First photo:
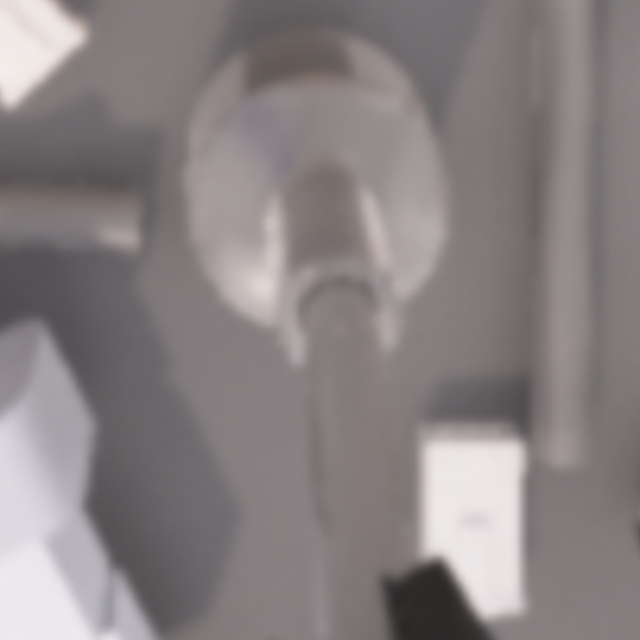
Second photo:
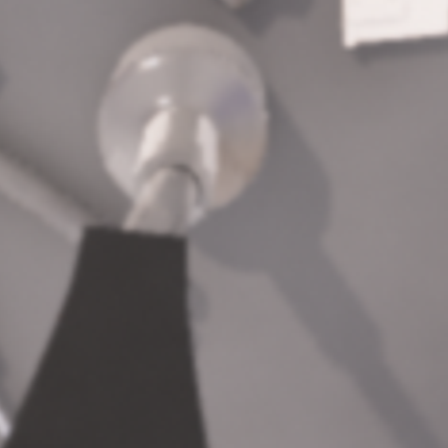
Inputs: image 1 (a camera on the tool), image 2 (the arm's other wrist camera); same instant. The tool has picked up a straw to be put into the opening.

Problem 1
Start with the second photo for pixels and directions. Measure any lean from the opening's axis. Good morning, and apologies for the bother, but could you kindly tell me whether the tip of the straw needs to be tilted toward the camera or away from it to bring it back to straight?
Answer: Toward
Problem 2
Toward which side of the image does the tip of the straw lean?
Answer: Right
